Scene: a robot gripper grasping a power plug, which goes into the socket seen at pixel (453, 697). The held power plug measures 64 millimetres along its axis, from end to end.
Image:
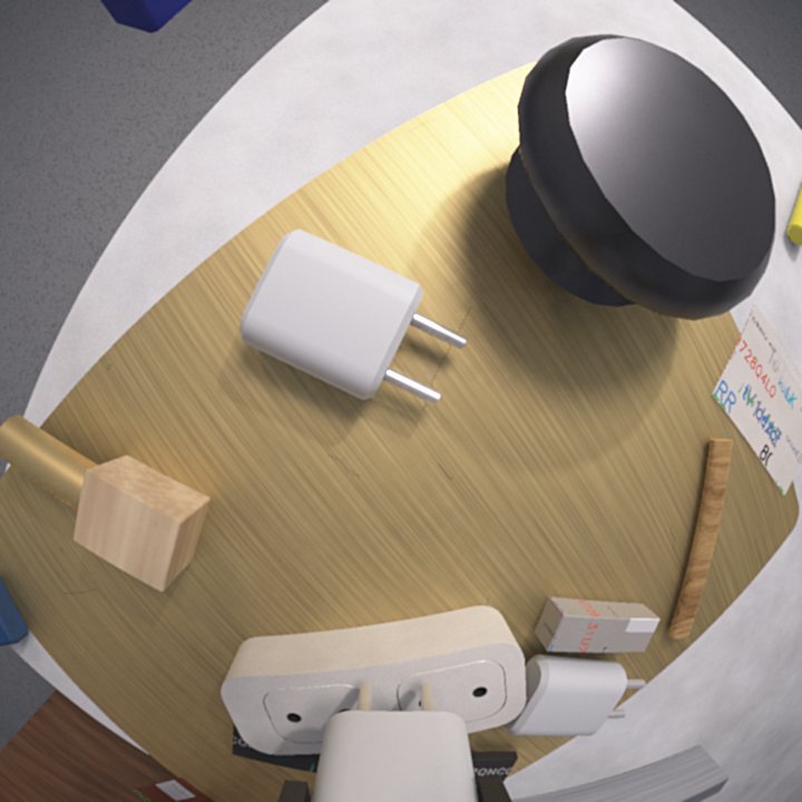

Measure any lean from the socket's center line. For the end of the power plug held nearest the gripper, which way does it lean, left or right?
left

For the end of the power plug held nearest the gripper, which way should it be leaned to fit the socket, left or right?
right

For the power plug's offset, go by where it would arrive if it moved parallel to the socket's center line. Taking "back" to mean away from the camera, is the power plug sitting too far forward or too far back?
too far forward

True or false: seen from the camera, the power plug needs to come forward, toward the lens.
False

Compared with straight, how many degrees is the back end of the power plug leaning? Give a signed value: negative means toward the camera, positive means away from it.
+2.4°

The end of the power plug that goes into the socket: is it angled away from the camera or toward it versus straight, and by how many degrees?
Toward the camera, 2.4°

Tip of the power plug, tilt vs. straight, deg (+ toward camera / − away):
2.4°

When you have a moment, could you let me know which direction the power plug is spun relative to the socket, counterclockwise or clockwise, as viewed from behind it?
Clockwise

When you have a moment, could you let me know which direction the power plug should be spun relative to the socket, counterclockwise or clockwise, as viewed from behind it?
Counterclockwise

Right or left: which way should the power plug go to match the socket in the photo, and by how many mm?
Right, 17.6 mm
